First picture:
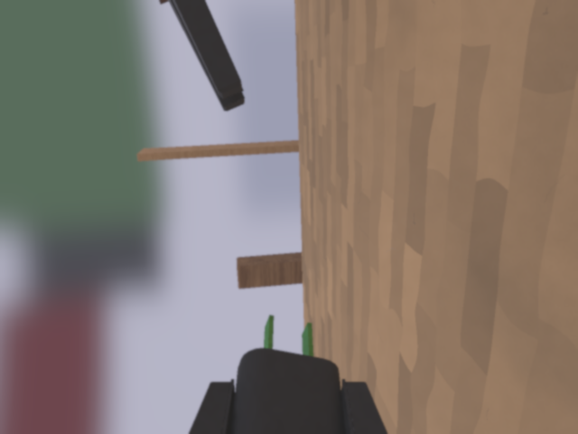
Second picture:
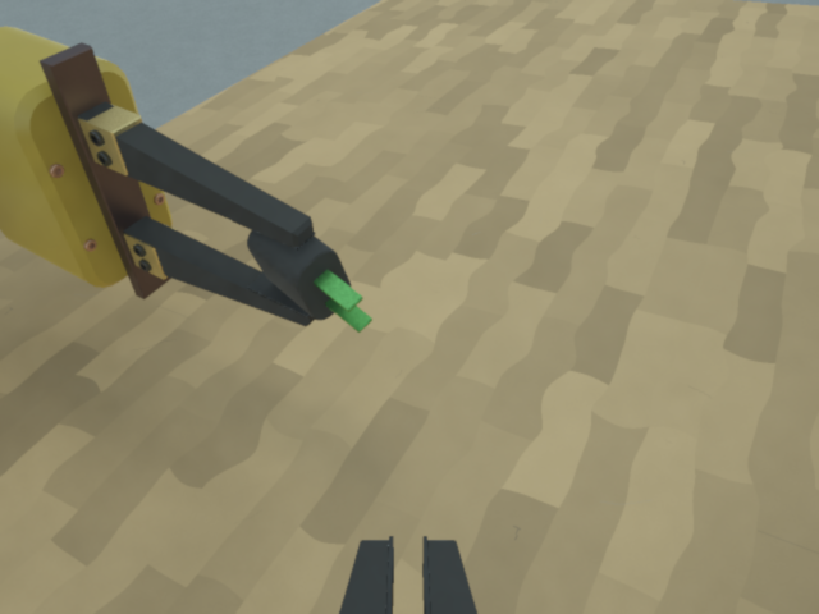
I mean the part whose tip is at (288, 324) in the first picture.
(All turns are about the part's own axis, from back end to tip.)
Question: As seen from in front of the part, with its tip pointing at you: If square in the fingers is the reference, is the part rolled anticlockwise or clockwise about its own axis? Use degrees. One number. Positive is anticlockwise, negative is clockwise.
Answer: 16

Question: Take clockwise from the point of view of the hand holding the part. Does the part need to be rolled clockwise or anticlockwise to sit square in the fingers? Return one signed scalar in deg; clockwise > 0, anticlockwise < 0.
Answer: -16

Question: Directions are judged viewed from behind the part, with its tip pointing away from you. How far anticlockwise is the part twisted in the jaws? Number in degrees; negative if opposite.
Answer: -16

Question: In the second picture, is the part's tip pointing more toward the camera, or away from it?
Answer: Toward

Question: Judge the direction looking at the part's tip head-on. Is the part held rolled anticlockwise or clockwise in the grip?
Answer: Anticlockwise
